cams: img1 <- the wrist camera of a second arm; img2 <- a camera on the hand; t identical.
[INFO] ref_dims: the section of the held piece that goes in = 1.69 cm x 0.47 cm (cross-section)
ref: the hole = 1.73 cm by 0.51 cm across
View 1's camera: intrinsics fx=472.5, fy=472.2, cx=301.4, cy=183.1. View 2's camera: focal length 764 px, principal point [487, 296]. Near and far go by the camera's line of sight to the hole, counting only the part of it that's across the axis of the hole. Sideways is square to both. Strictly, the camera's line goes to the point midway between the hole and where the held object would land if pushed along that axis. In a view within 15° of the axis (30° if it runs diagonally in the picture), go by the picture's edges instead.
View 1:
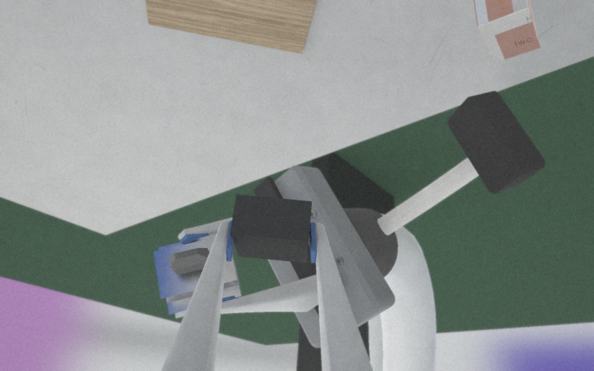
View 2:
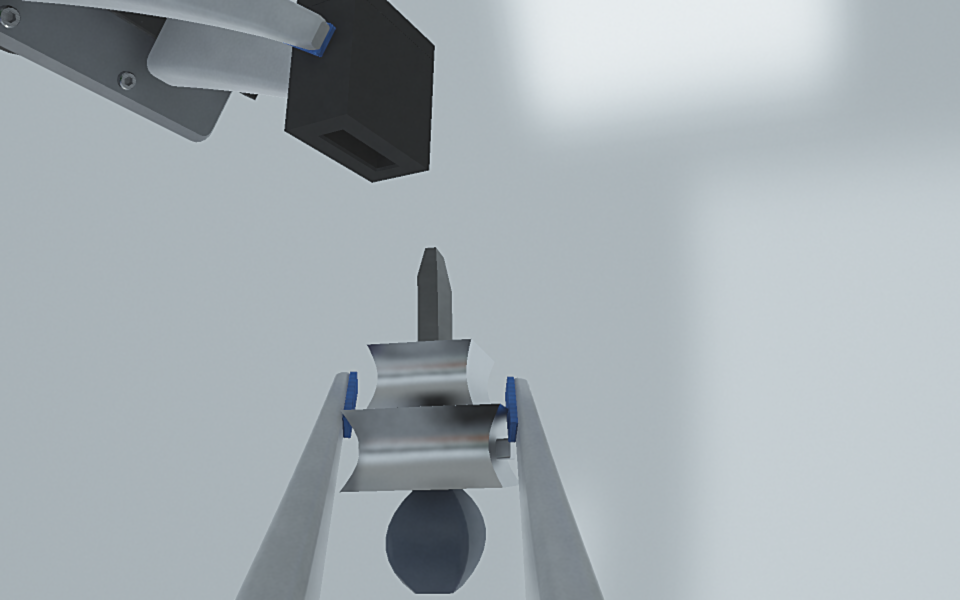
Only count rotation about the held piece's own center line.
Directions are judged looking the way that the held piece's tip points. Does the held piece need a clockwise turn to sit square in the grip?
Yes
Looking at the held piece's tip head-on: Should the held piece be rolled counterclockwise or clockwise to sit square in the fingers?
Counterclockwise
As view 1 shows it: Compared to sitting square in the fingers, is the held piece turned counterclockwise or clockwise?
Clockwise
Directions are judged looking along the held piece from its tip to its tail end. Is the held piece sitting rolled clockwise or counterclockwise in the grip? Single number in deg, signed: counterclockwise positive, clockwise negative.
-13
